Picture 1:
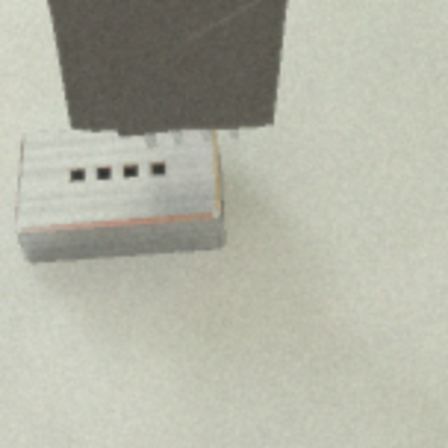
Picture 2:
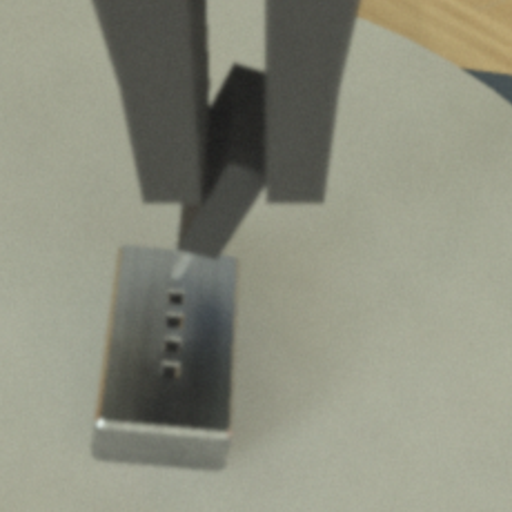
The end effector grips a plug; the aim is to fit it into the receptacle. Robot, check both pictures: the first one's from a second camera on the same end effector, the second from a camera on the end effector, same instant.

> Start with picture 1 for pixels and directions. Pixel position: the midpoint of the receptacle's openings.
[117, 171]
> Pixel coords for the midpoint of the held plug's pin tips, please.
[193, 139]
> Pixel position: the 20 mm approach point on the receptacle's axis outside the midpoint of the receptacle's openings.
[82, 29]
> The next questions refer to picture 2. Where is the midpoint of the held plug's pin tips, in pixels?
[179, 239]
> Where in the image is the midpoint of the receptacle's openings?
[173, 332]
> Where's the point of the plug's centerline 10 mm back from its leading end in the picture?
[216, 176]
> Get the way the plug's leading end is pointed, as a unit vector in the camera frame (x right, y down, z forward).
[-0.37, 0.62, 0.69]
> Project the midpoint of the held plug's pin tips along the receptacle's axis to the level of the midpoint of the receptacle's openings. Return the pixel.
[175, 263]
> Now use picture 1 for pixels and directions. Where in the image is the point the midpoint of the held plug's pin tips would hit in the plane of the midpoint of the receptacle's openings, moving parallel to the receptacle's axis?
[197, 162]
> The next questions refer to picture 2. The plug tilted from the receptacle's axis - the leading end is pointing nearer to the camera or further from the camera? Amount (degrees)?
further, 4.0 degrees
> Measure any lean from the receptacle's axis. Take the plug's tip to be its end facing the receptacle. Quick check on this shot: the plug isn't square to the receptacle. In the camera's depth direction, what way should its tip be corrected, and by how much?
Toward the camera, 4.0°
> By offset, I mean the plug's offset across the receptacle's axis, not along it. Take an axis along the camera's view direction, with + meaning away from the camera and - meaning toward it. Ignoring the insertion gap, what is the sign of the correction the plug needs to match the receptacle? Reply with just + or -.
-
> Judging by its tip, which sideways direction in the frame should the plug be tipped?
Right
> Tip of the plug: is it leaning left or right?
Left.
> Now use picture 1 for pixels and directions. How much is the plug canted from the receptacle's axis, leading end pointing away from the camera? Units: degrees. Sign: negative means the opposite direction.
11.9
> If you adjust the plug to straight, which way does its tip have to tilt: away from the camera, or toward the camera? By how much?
Toward the camera, 11.9 degrees
